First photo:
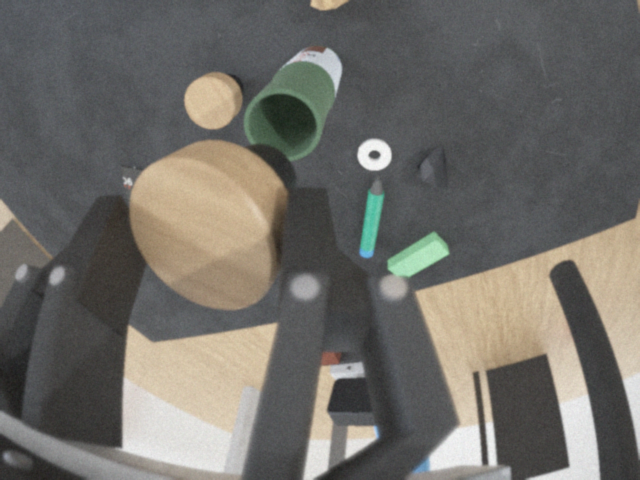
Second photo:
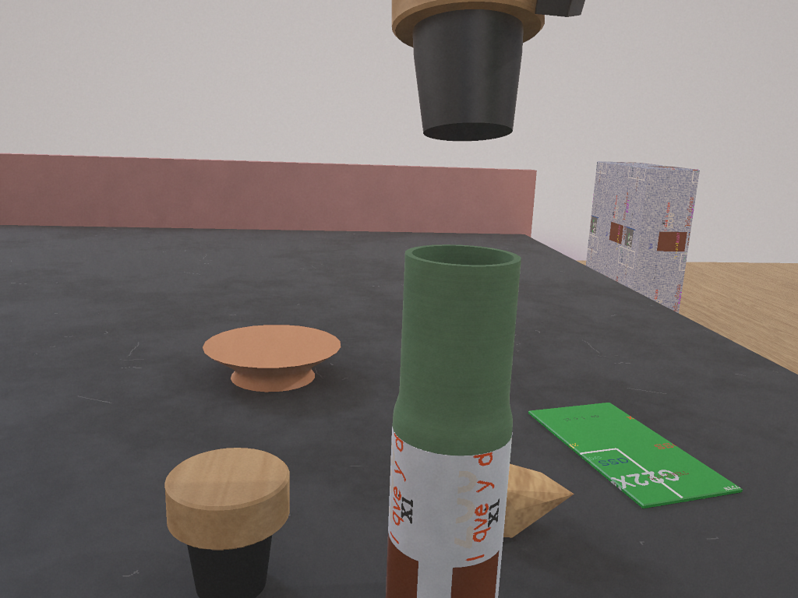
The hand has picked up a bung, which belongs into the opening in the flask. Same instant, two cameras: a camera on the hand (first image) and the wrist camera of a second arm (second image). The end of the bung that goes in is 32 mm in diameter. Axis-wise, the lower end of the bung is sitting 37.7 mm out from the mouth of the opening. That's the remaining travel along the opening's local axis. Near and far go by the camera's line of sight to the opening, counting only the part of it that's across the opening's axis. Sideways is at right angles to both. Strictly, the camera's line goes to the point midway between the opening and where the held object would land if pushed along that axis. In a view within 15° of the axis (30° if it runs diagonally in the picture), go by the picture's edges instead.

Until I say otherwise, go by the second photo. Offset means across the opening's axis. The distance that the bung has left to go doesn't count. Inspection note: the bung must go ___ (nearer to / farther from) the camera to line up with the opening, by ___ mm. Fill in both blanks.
Farther from, 5.0 mm
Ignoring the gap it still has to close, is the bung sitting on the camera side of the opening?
Yes
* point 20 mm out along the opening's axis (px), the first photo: (271, 145)
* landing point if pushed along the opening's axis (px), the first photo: (283, 136)
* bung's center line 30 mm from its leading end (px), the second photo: (467, 30)
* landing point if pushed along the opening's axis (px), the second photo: (459, 257)
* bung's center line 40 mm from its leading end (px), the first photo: (205, 231)
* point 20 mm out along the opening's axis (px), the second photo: (466, 191)
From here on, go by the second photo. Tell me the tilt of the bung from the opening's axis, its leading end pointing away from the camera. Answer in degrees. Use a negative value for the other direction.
-12
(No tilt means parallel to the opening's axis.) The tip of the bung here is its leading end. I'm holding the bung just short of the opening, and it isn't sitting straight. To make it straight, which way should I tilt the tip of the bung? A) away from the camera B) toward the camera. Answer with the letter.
A
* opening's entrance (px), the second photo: (462, 254)
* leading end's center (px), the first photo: (262, 178)
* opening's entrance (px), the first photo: (281, 126)
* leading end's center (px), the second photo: (467, 132)
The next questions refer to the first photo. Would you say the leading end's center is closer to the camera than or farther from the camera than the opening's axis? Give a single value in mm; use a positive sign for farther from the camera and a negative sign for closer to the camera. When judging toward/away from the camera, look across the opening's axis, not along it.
4.1
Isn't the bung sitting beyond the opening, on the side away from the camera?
Yes
